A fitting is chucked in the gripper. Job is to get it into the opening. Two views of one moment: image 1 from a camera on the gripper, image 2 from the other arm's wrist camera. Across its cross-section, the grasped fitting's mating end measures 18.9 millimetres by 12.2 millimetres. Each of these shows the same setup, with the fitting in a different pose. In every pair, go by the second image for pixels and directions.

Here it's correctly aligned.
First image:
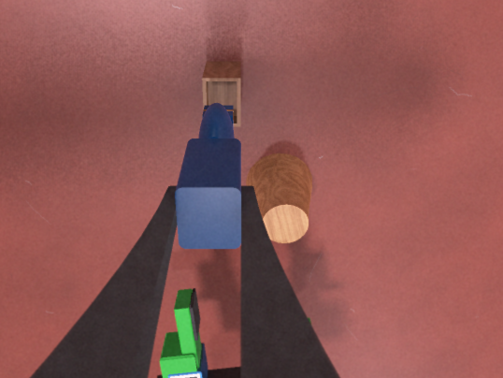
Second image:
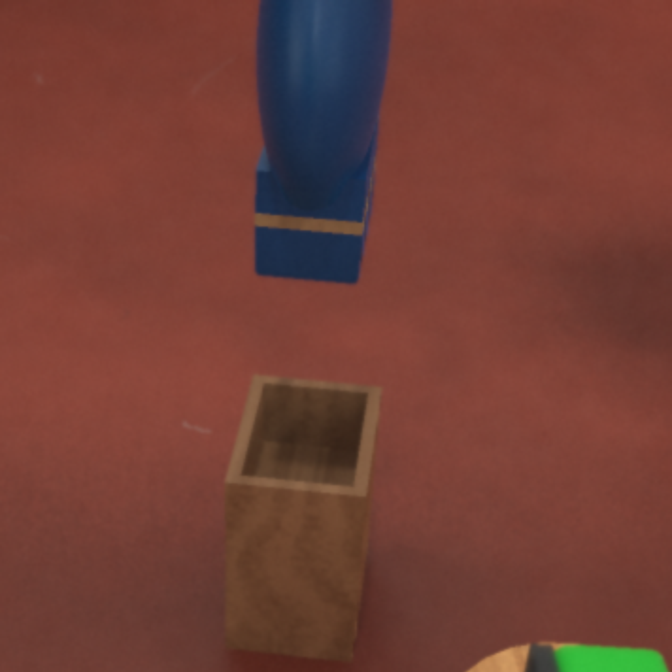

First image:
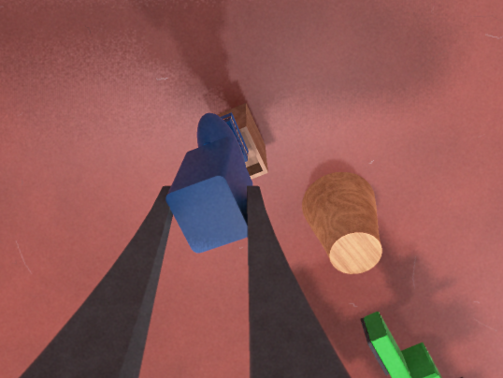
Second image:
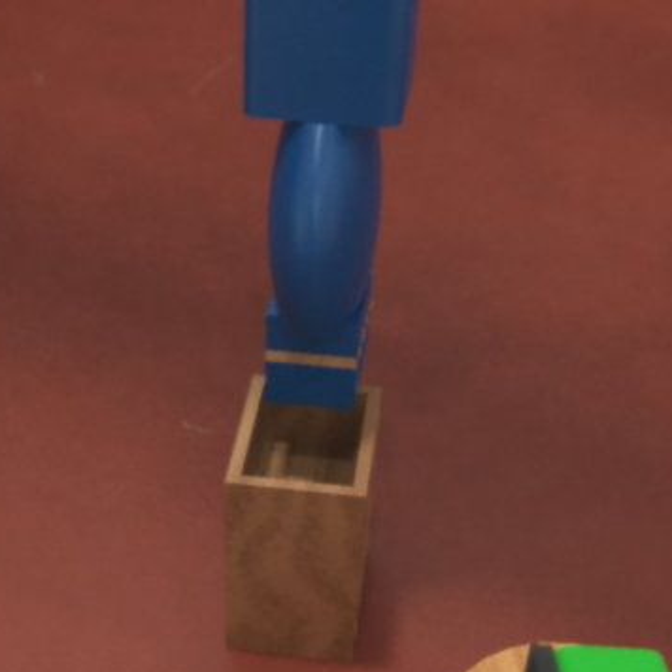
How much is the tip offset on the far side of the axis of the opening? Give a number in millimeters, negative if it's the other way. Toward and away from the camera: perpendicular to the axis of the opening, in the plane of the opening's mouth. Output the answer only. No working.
+12

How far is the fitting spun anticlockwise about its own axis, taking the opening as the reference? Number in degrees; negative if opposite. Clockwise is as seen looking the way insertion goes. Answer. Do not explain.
-1

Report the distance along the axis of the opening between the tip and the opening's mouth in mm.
1 mm

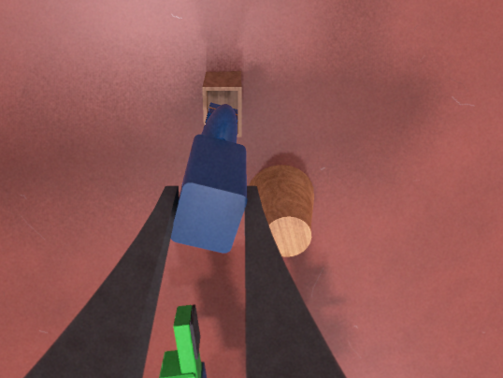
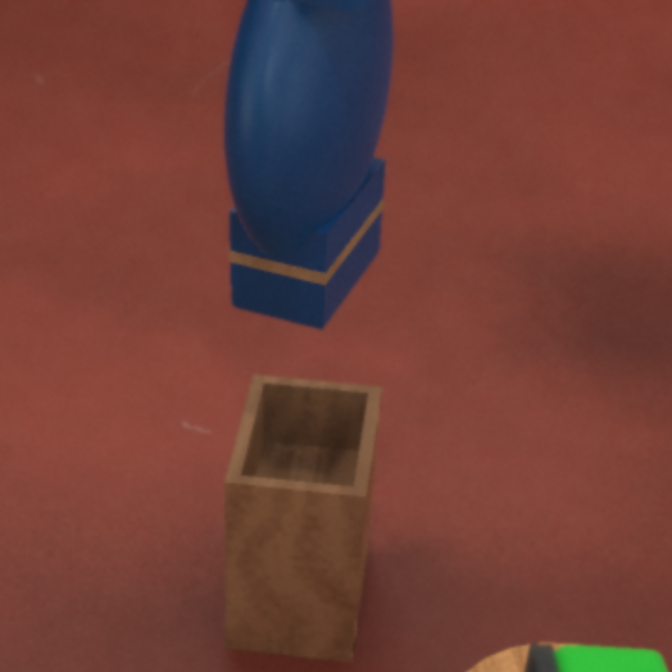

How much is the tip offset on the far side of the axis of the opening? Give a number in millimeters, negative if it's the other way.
+2

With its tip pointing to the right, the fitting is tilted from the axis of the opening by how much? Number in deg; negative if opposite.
+1

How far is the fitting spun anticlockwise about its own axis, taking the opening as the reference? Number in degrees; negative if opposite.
-16

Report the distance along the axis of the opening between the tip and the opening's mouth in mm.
22 mm

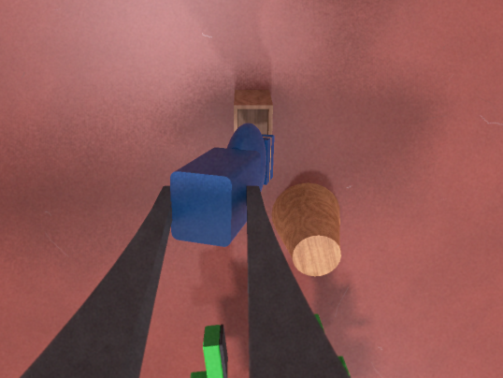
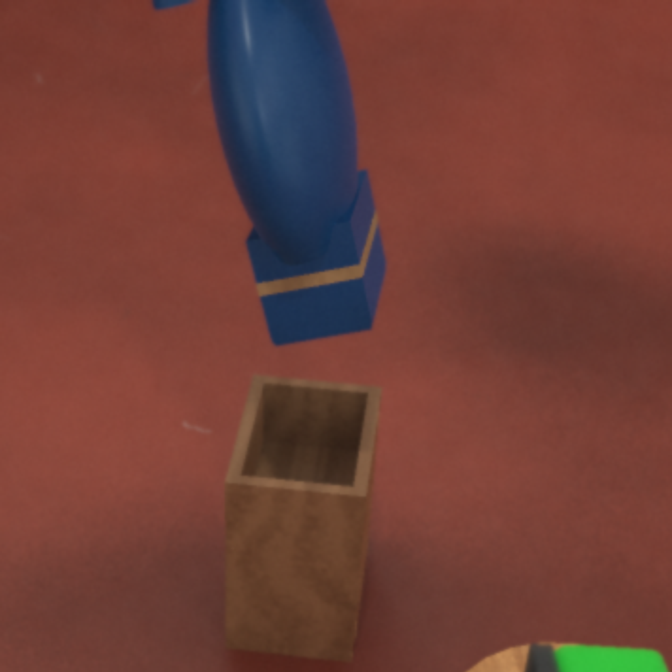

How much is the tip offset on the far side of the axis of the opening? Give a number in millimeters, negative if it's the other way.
-4

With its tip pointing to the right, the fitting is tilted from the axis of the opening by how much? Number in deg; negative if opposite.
+16

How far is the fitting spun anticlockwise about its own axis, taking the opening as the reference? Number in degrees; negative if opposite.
0

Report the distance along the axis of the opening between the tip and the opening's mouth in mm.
21 mm

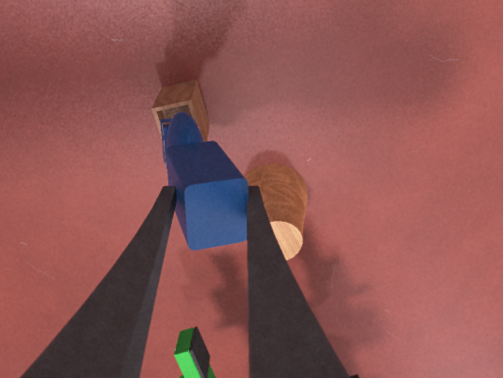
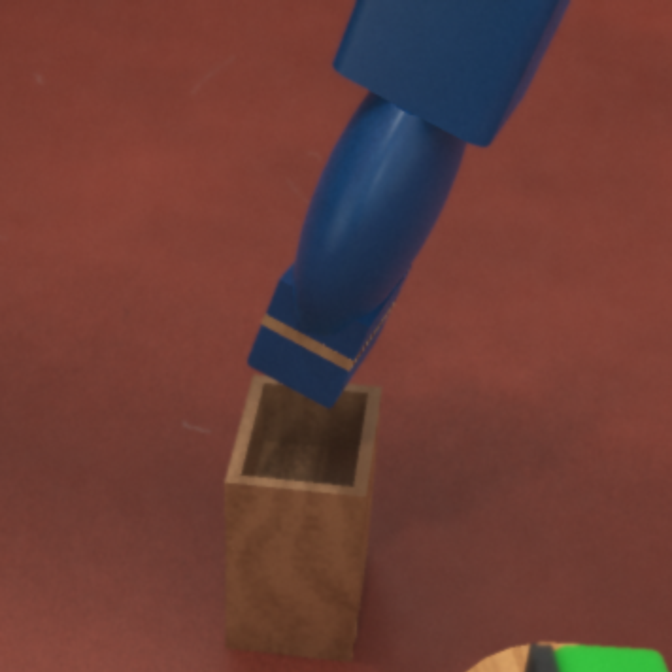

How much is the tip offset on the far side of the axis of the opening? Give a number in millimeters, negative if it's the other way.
+1

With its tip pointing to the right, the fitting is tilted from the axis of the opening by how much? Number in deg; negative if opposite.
-18

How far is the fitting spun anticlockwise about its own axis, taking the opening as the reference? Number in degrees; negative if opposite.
-13

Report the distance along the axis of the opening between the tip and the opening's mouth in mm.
11 mm

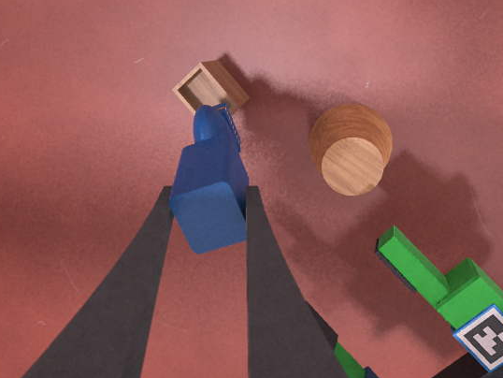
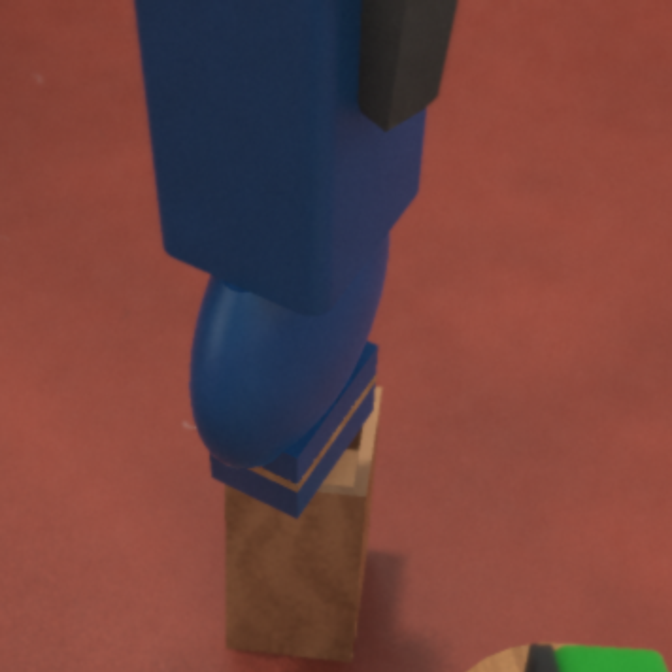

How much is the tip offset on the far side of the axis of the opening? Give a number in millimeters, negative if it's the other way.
-14

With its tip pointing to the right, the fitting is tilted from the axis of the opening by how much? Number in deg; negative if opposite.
+1

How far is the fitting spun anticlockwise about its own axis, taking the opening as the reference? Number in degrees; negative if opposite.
-23

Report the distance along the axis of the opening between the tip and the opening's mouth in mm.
8 mm
